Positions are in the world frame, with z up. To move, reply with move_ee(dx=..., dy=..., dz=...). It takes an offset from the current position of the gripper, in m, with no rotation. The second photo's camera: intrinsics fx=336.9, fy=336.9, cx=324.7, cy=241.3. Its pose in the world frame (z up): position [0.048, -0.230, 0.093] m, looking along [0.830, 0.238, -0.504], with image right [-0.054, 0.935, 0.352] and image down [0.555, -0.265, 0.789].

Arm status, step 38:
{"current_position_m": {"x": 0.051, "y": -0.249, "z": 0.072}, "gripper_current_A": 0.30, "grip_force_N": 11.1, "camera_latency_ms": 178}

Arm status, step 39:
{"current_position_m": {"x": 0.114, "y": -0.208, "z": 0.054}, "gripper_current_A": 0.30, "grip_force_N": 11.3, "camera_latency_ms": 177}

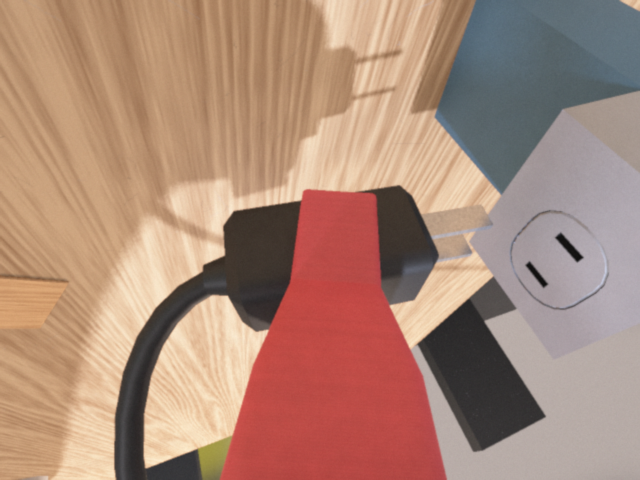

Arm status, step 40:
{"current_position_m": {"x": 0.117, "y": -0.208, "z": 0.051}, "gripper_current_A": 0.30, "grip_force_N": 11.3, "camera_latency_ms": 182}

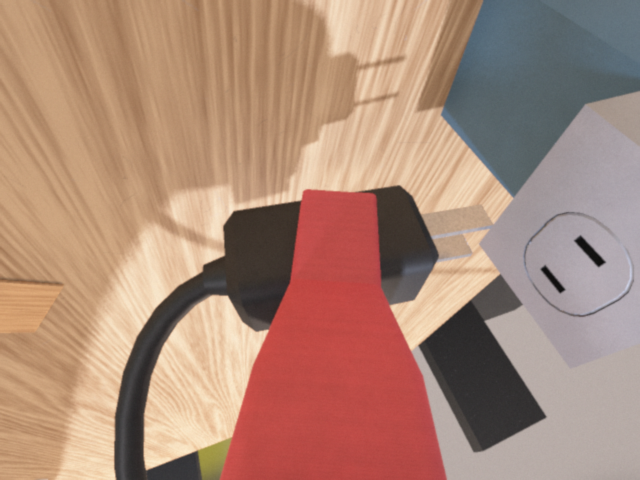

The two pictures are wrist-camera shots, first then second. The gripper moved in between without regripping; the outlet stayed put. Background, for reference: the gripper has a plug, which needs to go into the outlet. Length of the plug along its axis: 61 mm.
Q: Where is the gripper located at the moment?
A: {"x": 0.117, "y": -0.208, "z": 0.051}
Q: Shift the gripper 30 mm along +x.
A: move_ee(dx=0.030, dy=0.000, dz=0.000)
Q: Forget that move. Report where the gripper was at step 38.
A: {"x": 0.051, "y": -0.249, "z": 0.072}
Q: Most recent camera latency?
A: 182 ms
